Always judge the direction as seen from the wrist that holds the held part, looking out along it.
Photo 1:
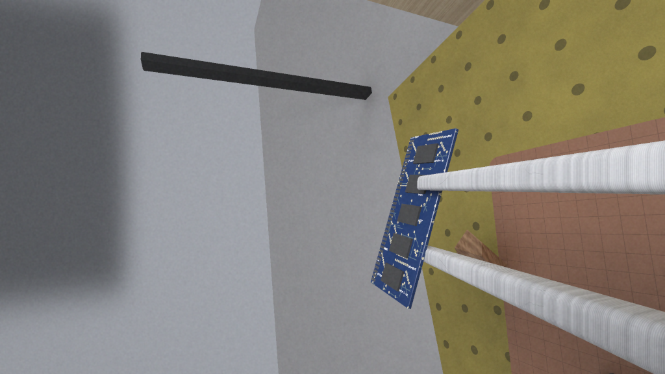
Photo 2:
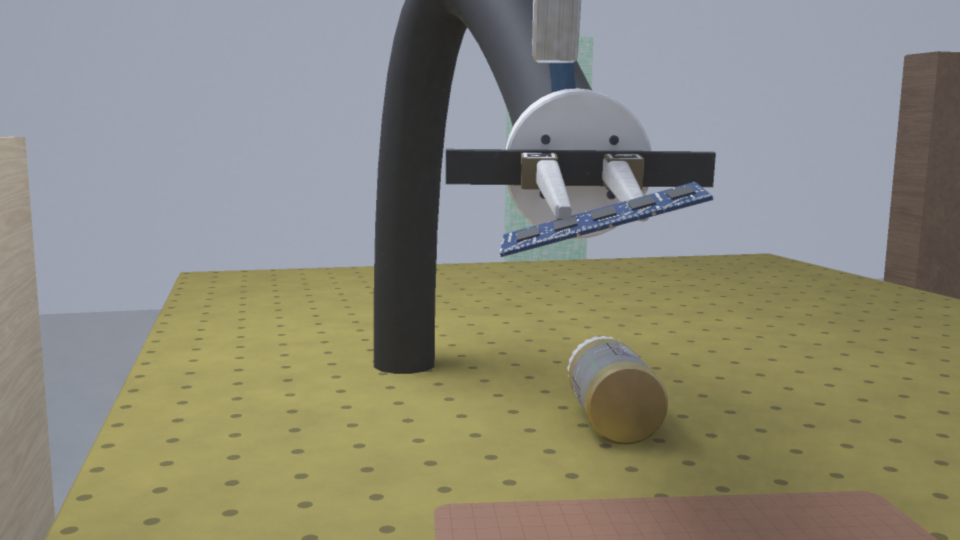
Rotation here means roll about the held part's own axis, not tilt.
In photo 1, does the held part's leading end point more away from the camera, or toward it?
away
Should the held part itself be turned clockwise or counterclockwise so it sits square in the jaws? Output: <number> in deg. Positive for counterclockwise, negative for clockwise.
17
